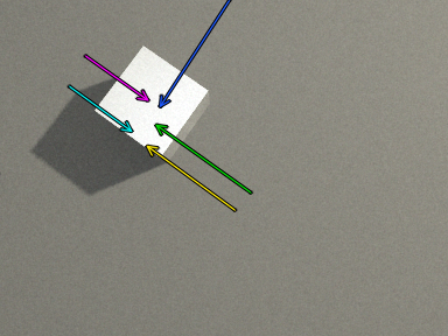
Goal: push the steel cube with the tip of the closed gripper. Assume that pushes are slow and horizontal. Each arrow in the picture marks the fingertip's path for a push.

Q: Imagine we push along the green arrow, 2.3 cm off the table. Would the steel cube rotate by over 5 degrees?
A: Yes
